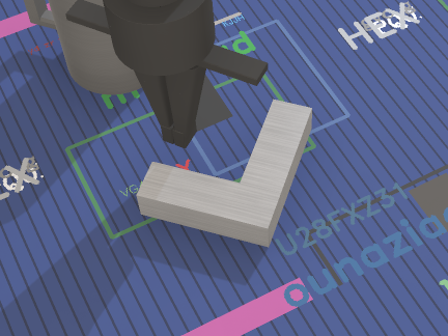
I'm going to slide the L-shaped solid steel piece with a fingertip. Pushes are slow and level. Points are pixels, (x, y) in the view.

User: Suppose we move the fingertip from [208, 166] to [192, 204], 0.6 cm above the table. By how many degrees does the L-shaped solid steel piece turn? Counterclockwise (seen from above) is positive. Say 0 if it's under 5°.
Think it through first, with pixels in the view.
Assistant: In the view, it goes mostly down.
The center of mass is at [241, 181].
The push's line passes left of the center of mass.
Pushing down, left of the center of mass, turns it counterclockwise.
Answer: 16
